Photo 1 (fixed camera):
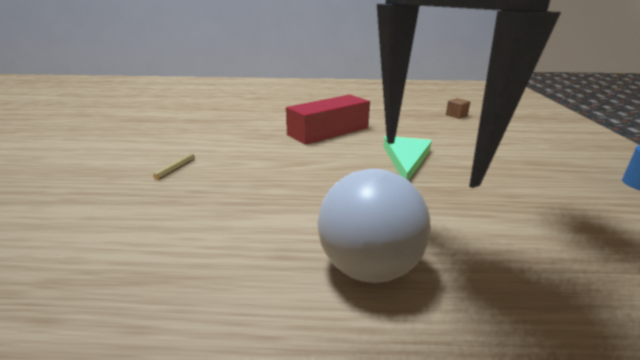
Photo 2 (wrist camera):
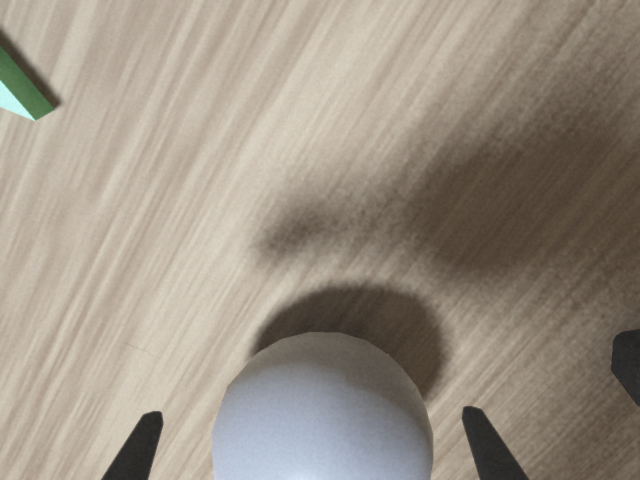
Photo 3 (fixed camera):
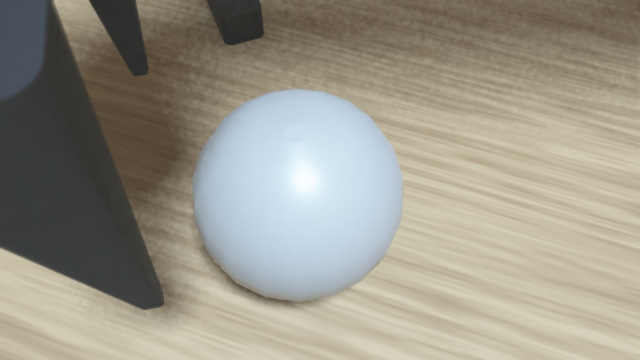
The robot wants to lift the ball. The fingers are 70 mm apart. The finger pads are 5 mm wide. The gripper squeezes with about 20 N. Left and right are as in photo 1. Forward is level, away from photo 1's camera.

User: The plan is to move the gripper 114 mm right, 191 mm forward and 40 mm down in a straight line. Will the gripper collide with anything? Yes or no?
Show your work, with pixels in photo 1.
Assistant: Path of the gripper's tip: [427, 162] to [477, 124]
Height above the table: 67 mm to 27 mm
Nothing is in the way.
Answer: No
